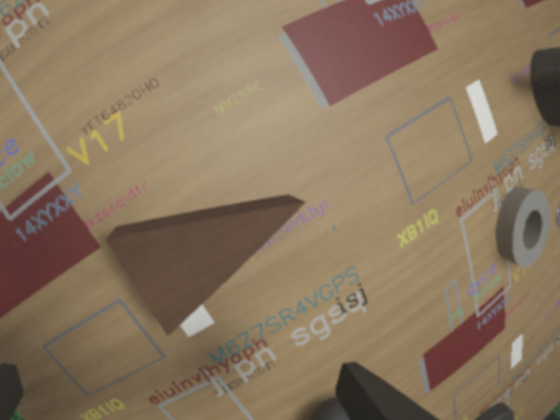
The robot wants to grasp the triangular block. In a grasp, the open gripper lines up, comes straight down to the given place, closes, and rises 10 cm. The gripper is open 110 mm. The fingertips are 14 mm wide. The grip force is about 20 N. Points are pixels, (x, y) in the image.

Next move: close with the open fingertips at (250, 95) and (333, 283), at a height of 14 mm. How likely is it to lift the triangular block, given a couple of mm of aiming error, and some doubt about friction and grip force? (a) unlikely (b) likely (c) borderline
b
